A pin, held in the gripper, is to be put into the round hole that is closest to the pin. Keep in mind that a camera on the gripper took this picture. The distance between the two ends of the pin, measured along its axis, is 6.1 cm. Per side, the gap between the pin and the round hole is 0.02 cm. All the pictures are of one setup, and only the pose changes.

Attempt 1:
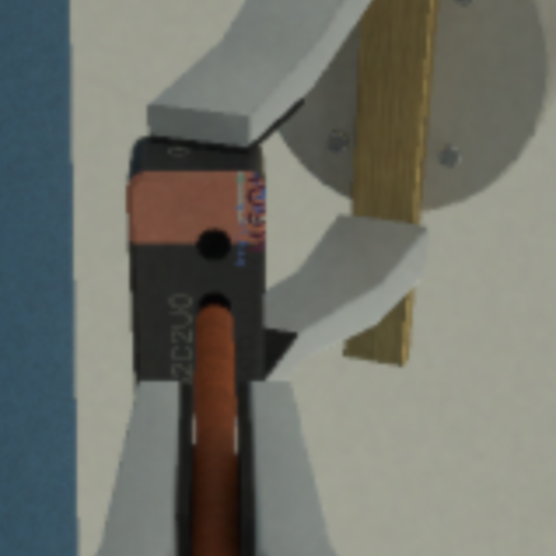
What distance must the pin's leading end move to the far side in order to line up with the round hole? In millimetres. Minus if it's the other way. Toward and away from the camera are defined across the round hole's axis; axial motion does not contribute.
0.0
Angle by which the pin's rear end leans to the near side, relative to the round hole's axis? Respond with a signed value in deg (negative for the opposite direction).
0
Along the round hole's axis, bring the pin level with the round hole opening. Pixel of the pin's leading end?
[213, 244]

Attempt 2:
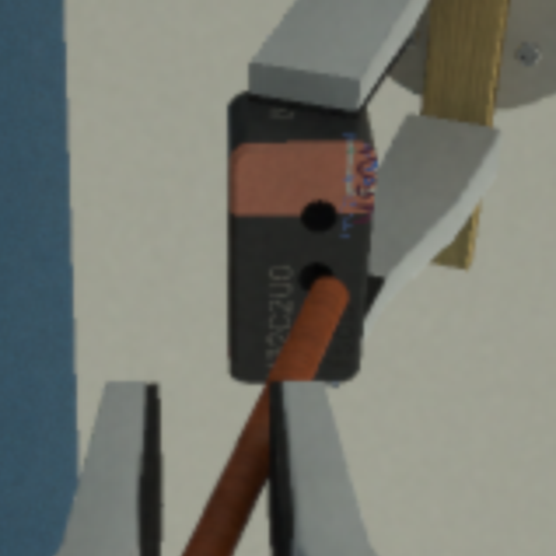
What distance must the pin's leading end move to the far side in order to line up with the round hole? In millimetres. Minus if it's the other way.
1.1
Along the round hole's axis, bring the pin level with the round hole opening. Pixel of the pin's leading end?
[319, 209]

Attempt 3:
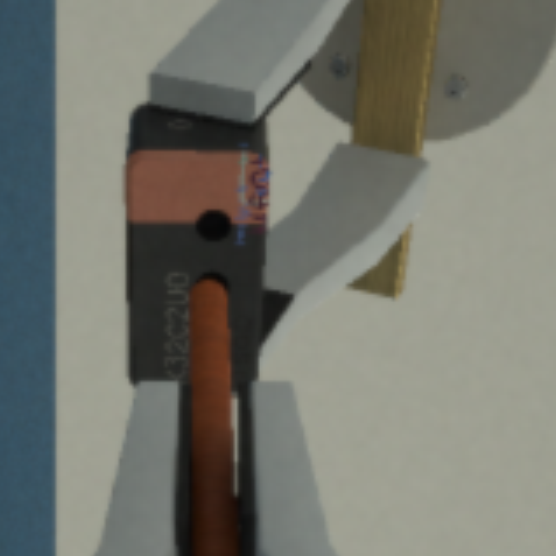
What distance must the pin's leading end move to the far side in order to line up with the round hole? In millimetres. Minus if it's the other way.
1.4
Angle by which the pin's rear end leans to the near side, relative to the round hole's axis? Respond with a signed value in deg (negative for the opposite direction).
0
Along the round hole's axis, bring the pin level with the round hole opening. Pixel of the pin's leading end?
[208, 216]

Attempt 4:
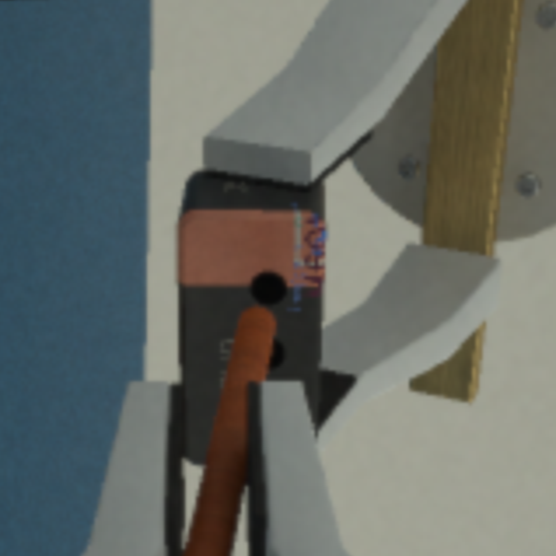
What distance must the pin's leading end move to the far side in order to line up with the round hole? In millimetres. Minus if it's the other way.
-0.1
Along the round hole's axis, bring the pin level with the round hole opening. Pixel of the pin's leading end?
[259, 288]

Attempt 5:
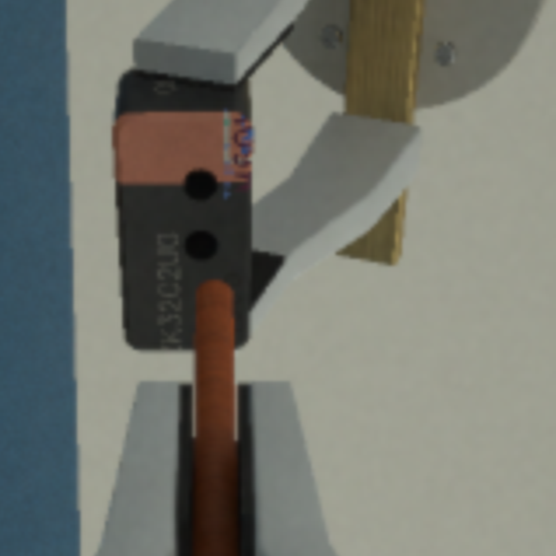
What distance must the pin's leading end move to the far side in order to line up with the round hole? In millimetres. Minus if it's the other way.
0.3
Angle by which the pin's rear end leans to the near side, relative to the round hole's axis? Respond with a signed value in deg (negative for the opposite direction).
0
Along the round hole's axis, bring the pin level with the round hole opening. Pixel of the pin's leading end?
[213, 183]

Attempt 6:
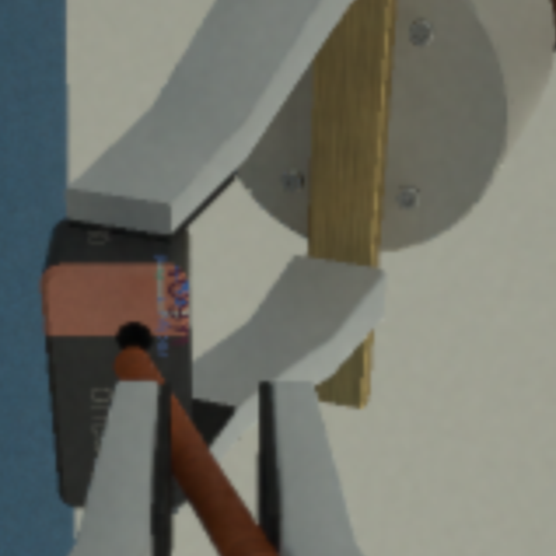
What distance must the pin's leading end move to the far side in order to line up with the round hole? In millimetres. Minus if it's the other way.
1.6
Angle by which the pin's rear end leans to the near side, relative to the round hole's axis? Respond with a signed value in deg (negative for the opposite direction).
13
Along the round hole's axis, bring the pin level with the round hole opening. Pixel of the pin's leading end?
[135, 327]

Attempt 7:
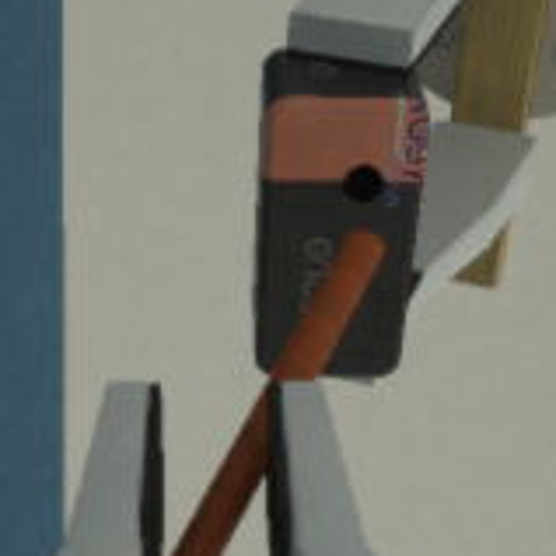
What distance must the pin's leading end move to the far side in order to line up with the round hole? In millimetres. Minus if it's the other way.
-3.0
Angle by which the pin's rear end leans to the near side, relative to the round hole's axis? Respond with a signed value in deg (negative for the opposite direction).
-14
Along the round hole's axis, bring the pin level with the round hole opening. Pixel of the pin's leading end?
[360, 207]

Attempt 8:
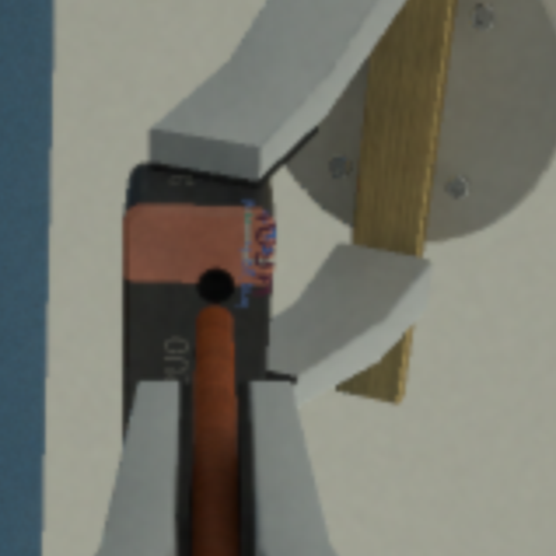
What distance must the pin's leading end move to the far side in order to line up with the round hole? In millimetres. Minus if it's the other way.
-2.3
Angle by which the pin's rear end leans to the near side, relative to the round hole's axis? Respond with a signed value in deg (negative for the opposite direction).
0
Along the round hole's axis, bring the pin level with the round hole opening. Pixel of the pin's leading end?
[214, 302]
